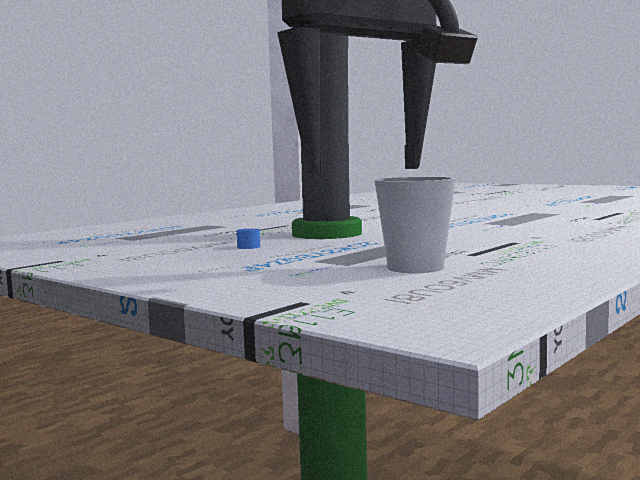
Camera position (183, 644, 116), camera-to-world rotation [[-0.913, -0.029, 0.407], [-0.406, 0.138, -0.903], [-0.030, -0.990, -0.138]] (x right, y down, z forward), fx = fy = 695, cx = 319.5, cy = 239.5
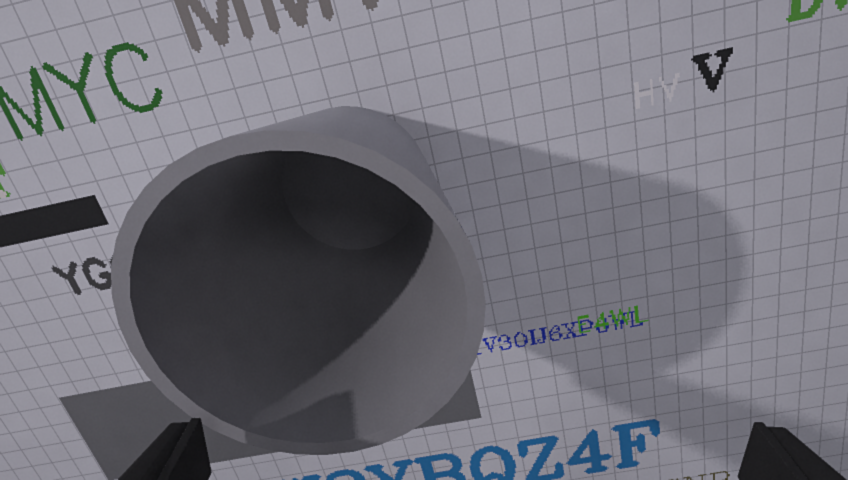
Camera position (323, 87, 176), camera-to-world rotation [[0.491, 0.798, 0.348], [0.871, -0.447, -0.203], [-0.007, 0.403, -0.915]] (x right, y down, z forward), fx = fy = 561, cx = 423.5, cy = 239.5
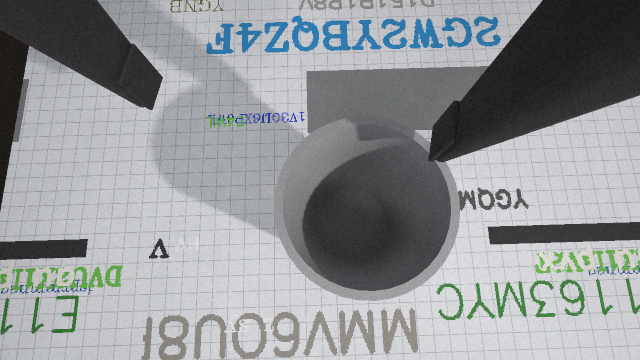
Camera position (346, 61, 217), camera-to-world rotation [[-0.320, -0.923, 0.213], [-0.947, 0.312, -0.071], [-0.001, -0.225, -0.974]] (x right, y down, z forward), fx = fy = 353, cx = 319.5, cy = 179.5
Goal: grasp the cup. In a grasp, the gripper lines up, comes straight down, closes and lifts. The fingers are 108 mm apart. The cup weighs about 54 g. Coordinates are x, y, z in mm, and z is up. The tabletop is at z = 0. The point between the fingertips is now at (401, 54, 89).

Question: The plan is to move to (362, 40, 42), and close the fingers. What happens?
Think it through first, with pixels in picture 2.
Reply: Open fingertips: (136, 229) and (551, 232)
Their height above the table: 42 mm
Way in: clear.
The fingers overlap it by 40 mm from their tips.
Width at the pads: 67 mm
Once gripped, the pads press on it head-on.
Weight: about 54 g
Center of mass: (333, 229), 2 mm horizontally from the middle of where it's gripped
The pads can hold that.
Answer: It's held firmly, and lifts cleanly.
